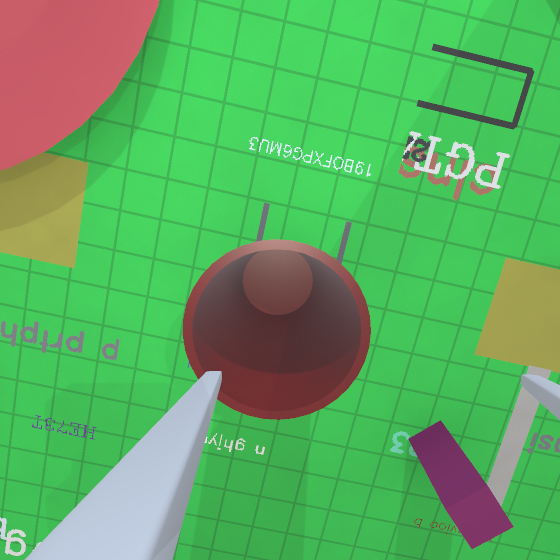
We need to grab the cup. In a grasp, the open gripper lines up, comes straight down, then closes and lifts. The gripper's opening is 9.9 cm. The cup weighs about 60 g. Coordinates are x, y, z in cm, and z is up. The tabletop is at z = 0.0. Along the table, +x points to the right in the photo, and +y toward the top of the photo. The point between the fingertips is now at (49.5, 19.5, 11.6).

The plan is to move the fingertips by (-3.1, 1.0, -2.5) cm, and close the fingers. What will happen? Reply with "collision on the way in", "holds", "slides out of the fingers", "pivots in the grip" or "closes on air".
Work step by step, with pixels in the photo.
Open fingertips: (147, 323) and (406, 326)
Their height above the table: 9.1 cm
Way in: clear.
The fingers overlap it by 0.9 cm from their tips.
Width at the pads: 6.7 cm
Once gripped, the pads press on it head-on.
Weight: about 60 g
Center of mass: (277, 299), 0.4 cm horizontally from the middle of where it's gripped
The pads can hold that.
Answer: holds

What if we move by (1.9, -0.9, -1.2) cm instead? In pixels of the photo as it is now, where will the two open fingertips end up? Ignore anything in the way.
(280, 386) and (554, 389)

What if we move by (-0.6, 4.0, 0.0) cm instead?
(199, 255) and (515, 260)

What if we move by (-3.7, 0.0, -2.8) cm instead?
(137, 347) and (389, 350)
